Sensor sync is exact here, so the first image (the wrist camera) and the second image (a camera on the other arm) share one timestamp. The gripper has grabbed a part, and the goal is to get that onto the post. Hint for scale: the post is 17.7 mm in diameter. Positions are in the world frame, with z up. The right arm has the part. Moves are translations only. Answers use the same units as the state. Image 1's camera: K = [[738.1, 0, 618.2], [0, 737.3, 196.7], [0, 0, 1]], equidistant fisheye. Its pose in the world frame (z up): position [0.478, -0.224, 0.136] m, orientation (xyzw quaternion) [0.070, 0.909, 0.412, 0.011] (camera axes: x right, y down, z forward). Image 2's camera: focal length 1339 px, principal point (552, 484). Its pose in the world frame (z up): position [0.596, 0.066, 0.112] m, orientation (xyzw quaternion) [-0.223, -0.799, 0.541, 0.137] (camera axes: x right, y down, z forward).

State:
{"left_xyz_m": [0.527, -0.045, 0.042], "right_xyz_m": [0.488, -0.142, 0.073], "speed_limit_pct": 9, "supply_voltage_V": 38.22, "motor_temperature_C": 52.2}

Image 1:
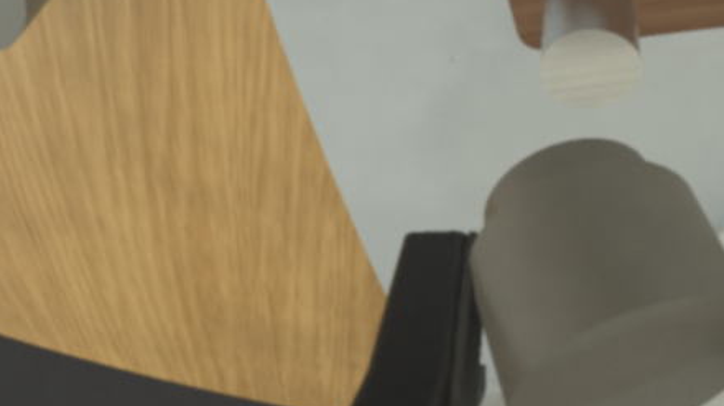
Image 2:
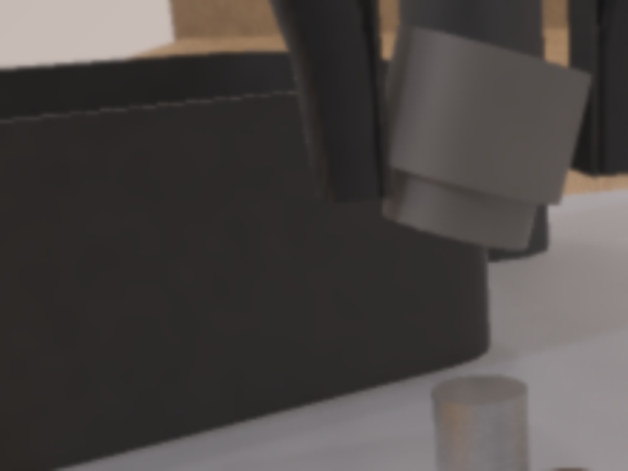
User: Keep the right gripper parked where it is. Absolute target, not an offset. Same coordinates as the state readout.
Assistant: [0.488, -0.142, 0.073]

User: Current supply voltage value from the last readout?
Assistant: 38.22 V
